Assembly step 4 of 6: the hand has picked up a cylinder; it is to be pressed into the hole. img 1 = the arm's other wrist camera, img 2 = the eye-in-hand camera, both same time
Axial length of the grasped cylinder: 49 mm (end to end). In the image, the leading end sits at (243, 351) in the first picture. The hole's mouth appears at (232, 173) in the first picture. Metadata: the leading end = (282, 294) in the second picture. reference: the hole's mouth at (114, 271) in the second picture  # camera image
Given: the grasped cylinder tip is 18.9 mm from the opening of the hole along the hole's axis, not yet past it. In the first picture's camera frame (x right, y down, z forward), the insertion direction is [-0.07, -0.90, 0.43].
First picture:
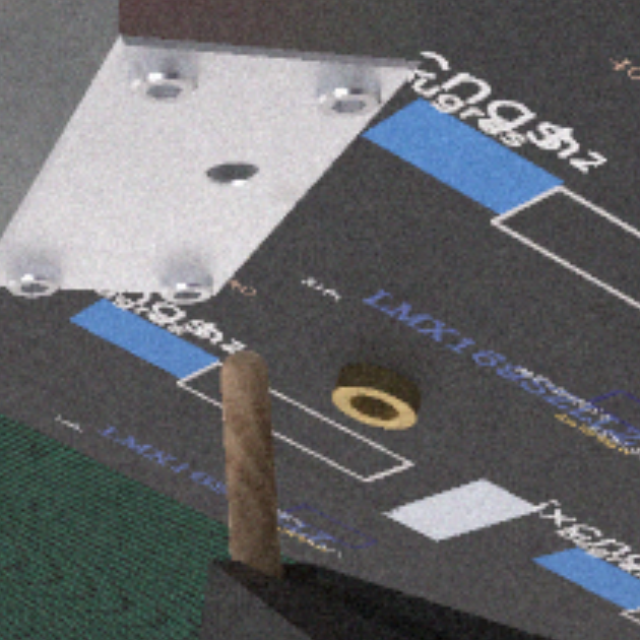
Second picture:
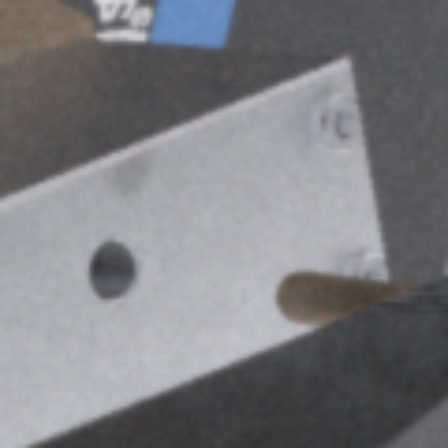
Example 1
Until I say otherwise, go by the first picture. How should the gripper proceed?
It's lined up and straight, so push it straight in.
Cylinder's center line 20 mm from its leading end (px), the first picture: (255, 554)
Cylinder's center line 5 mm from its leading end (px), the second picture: (329, 301)
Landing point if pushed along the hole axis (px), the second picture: (115, 270)
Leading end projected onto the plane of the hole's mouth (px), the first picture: (232, 174)
